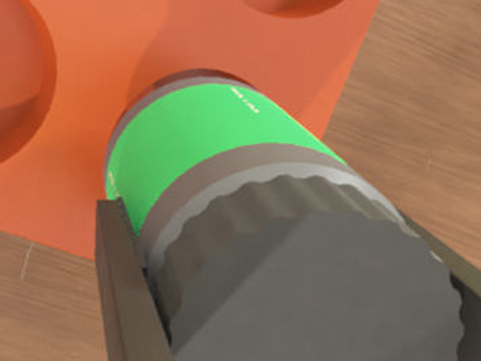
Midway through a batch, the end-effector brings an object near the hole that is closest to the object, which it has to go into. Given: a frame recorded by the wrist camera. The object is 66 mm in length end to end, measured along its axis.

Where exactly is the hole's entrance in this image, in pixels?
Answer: (196, 164)

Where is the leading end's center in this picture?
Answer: (197, 166)

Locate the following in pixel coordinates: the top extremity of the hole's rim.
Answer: (199, 68)

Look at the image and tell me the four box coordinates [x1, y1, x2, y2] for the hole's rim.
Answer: [103, 68, 284, 256]

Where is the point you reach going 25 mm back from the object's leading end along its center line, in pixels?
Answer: (229, 215)

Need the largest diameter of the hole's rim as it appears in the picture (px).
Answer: 193

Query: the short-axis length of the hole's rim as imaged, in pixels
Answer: 174

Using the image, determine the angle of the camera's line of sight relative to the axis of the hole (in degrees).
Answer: 30

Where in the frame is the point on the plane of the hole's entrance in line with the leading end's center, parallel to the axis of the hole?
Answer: (171, 149)

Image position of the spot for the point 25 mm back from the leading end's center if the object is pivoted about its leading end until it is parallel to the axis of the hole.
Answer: (251, 201)

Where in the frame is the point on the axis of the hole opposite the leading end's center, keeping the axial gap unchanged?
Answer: (225, 182)

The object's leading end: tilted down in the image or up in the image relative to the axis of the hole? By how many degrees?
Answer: 7° up

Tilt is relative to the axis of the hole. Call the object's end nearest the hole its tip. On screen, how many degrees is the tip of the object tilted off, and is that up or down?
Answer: 7°, up

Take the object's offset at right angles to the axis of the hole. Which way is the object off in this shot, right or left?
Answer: It's off to the left.

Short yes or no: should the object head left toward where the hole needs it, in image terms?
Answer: No

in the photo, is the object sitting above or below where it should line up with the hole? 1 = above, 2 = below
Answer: 1

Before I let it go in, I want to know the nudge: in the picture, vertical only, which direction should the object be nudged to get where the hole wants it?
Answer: Down

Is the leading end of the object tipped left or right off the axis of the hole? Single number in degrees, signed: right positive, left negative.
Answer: 10

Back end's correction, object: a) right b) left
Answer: a

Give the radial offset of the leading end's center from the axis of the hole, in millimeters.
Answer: 8.5
